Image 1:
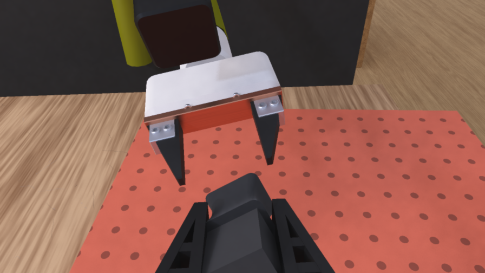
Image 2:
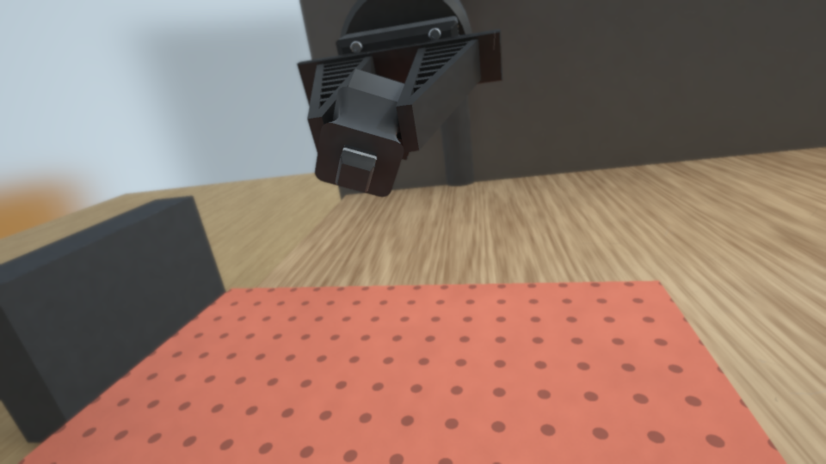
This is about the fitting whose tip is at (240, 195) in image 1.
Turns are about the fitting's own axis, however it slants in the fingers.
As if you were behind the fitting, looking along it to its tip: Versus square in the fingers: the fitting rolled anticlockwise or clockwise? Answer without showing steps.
Anticlockwise

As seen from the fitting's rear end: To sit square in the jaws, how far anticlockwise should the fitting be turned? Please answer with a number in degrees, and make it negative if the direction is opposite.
-26.3

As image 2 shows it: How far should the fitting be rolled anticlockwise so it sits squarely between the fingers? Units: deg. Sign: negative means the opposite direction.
26.3
